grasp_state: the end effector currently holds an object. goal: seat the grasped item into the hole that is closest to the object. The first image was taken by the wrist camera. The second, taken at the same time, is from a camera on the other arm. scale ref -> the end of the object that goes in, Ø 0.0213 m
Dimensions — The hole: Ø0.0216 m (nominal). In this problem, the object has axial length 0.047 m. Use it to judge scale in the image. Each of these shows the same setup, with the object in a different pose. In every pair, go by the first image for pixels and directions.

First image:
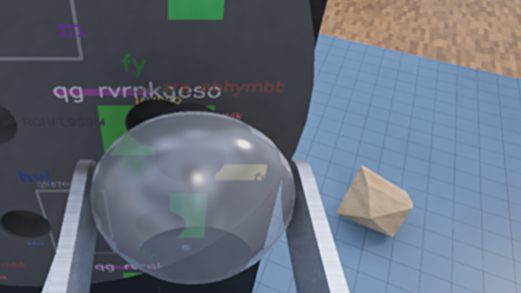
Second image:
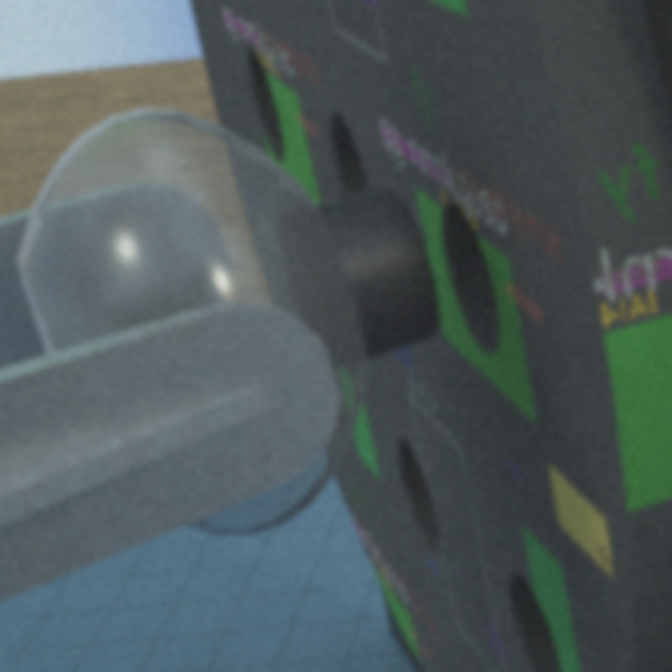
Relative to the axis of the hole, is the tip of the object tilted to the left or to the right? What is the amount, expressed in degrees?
0°

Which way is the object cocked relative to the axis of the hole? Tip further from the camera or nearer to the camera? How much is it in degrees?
2° nearer

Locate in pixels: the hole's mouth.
[157, 124]

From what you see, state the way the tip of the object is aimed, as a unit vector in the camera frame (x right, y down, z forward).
[0.00, -0.71, 0.71]

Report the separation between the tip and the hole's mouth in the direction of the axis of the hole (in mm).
10.5

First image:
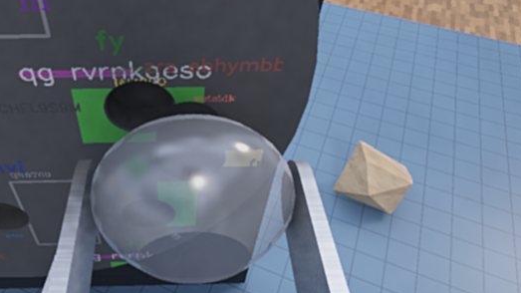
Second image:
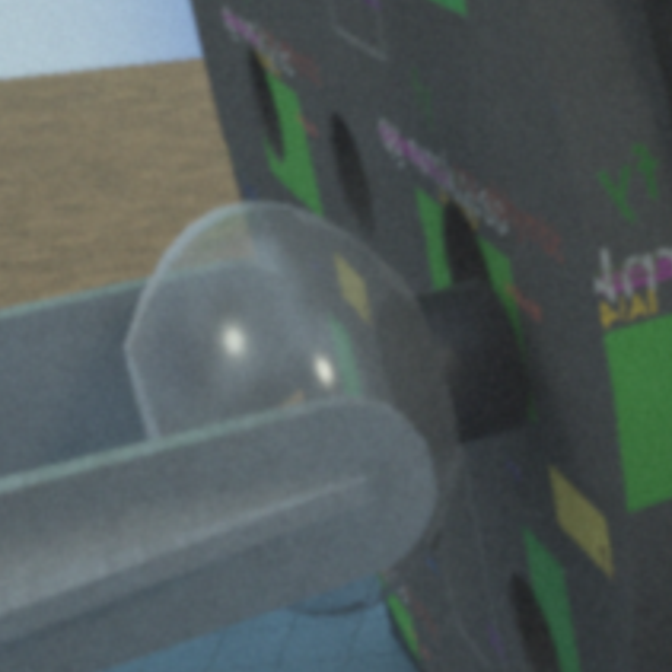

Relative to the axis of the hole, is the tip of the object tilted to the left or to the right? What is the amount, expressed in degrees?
1° right

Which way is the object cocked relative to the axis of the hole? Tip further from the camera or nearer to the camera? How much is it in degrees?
1° nearer

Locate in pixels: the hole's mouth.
[140, 108]

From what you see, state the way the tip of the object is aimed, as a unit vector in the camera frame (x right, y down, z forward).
[0.00, -0.74, 0.67]

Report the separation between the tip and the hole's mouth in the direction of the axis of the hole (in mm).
1.5
